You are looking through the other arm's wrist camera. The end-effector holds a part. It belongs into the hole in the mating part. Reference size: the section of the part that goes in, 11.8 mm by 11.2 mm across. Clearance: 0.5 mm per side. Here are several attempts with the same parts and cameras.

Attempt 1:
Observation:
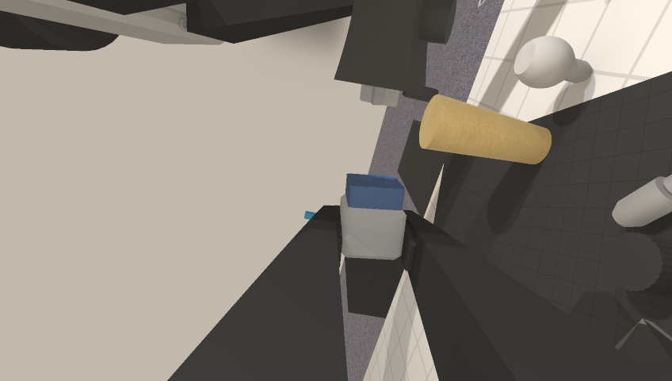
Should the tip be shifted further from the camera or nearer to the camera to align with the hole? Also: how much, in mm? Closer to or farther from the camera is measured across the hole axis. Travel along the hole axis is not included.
further, 2.8 mm
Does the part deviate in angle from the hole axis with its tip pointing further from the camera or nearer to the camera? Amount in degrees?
further, 8°
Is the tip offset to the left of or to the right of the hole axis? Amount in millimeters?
left, 0.8 mm
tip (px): (379,103)
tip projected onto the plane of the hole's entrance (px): (371,182)

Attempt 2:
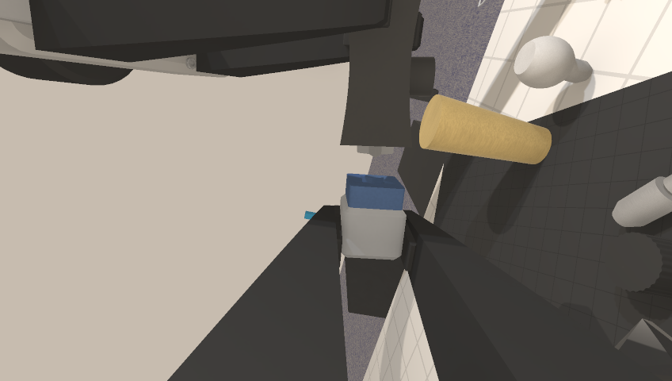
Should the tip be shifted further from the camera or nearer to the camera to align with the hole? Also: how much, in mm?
nearer, 2.2 mm
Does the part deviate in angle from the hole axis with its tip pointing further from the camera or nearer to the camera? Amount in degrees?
further, 11°
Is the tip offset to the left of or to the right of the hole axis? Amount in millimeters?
left, 0.7 mm
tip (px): (375,151)
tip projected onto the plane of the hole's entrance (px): (372,179)

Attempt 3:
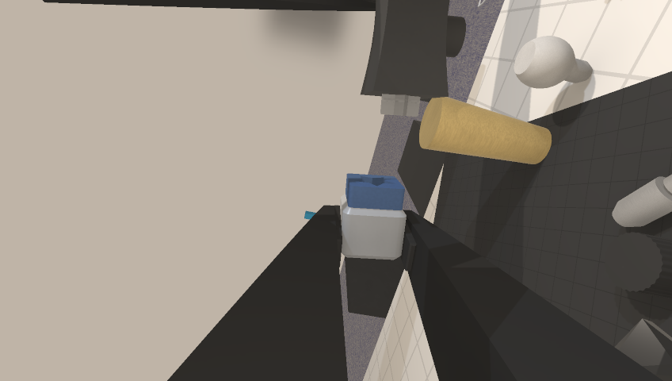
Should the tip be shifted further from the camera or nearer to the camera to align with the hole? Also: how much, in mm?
further, 1.2 mm
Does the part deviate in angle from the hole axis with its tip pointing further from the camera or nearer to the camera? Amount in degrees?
nearer, 2°
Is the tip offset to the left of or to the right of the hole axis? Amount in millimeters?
right, 5.1 mm
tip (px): (397,115)
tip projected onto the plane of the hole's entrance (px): (389,183)

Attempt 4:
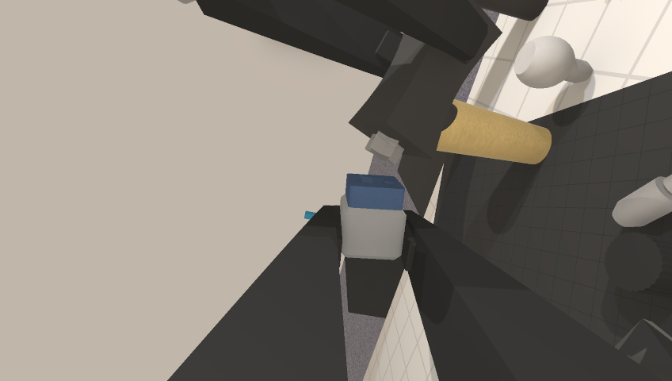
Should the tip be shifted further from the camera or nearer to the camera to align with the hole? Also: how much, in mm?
nearer, 1.3 mm
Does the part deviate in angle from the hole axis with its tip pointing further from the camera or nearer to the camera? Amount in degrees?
nearer, 20°
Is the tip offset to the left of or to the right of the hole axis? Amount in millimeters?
right, 1.0 mm
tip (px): (379,155)
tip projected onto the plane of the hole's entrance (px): (377,180)

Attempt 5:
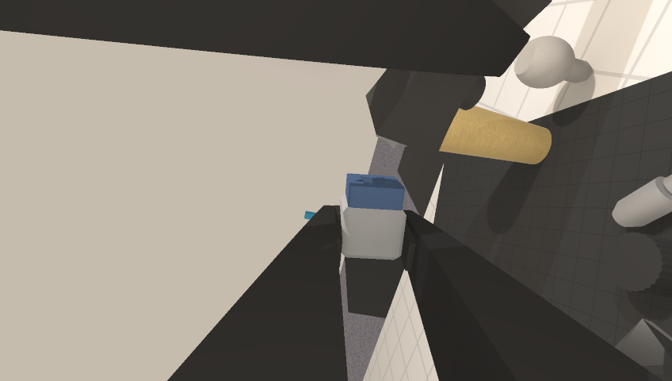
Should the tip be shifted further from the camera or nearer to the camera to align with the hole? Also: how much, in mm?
nearer, 4.7 mm
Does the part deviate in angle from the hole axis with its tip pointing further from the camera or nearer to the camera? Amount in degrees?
further, 21°
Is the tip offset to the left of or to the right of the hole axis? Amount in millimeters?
right, 3.8 mm
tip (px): (390,138)
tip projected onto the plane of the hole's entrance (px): (385,178)

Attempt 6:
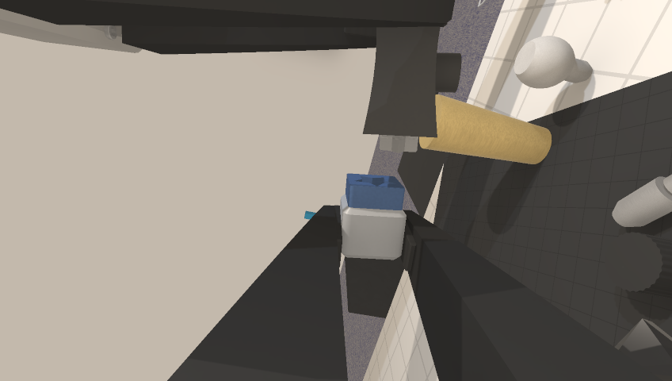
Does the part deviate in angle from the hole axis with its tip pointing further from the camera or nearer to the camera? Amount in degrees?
further, 1°
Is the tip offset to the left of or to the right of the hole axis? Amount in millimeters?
right, 6.6 mm
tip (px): (397,150)
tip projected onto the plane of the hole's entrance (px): (394,182)

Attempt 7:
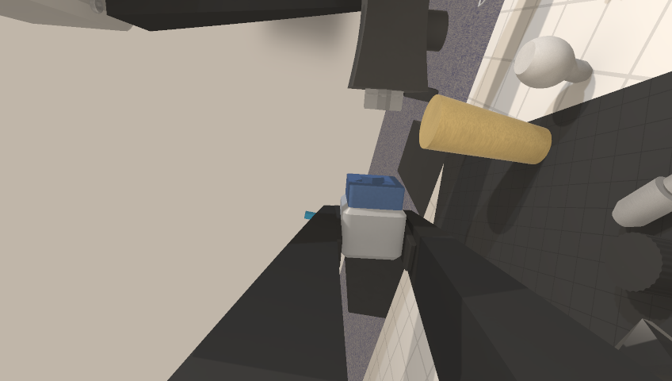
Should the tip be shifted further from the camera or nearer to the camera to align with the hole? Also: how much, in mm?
0.0 mm
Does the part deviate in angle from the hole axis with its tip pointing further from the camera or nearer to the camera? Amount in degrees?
0°
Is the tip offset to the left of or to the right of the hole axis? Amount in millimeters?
0.0 mm
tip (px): (381,109)
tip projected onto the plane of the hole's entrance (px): (374,180)

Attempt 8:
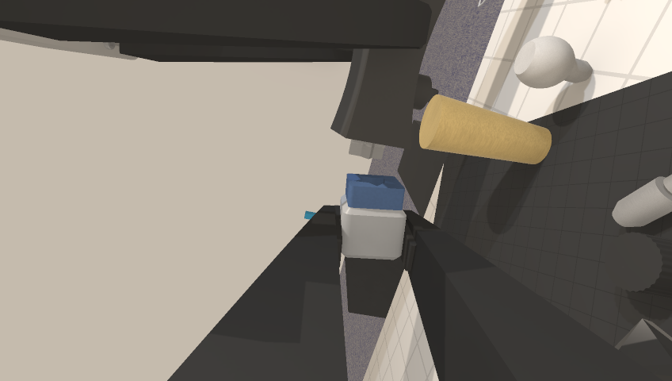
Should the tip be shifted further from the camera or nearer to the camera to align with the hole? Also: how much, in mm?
nearer, 3.6 mm
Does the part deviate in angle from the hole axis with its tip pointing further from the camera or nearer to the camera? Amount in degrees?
nearer, 1°
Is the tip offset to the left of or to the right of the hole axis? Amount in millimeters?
left, 4.3 mm
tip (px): (363,155)
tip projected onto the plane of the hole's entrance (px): (361,177)
